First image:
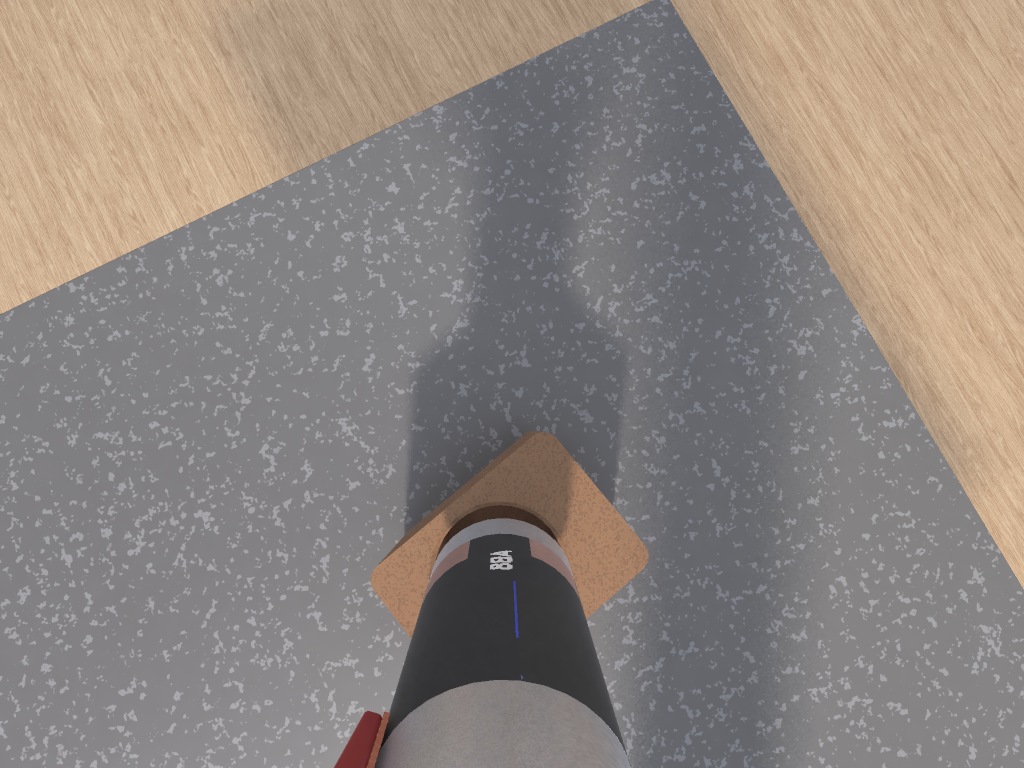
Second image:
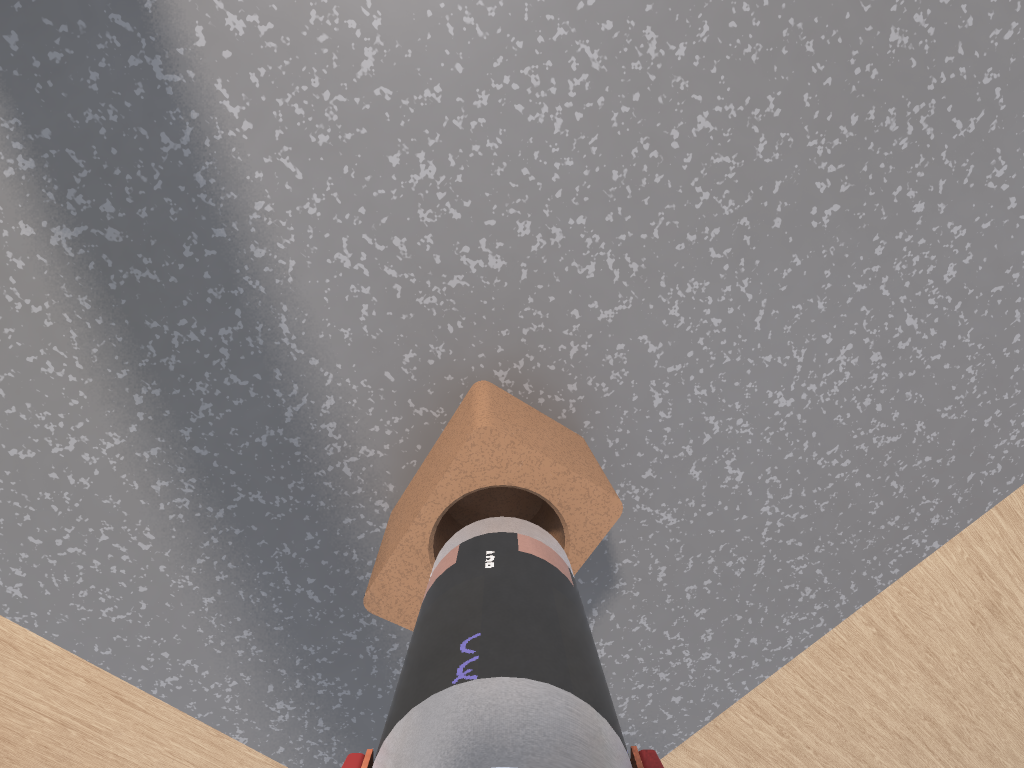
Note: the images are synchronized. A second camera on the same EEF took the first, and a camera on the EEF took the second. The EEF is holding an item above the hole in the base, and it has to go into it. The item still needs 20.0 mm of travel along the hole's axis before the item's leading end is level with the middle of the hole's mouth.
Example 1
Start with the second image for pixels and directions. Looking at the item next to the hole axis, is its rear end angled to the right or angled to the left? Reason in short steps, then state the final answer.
Leading end at (502, 582)
50 mm back along its center line: (502, 670)
If it were straight, that would be at (511, 695)
The difference has a component of 7.4 px to the left
At about 3.25 px/mm, that's 7.4 / 3.25 = 2.3 mm
Its rear end leans asin(2.3 / 50) = 3° that way, so its leading end points to the right
So: Left
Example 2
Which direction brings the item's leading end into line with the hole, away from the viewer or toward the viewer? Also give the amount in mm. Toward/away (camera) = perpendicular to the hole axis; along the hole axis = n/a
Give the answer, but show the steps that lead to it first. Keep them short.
The second image: leading end at (502, 582), hole at (500, 548)
The first image: leading end at (501, 584), hole at (500, 573)
Let g be the gap along the axis, d the offset away from the second image's camera, and s the offset to the right in the second image
s ≈ -0.4 mm
In the second image it looks 13.5 mm out along the axis: 0.6 g + 0.8 d = 13.5
In the first image it looks 4.3 mm out along the axis: 0.3 g - 0.93 d - 0.22 s = 4.3
Solving: g = 20.0 mm, d = 1.9 mm
So: 1.9 mm toward
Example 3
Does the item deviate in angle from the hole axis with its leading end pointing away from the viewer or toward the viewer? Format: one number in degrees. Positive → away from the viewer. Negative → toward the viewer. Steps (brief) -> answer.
If it were straight, the item would be seen about 40° from end-on
It's seen about 30° from end-on
Its rear end leans 40 - 30 = 10° toward the viewer, so its leading end points away from the viewer
So: 10
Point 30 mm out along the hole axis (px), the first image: (499, 598)
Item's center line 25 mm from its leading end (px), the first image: (501, 621)
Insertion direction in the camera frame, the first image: [-0.01, 0.09, 1.00]
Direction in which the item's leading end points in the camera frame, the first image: [-0.01, -0.11, 0.99]
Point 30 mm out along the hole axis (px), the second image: (504, 596)
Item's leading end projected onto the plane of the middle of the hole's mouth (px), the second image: (499, 552)
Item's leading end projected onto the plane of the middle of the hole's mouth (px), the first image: (501, 569)
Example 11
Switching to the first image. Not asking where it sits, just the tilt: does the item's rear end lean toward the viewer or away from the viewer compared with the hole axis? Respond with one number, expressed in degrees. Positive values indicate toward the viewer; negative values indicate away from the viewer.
-11
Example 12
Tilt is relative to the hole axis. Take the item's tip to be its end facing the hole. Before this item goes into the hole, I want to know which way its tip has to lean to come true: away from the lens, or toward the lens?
Away from the lens
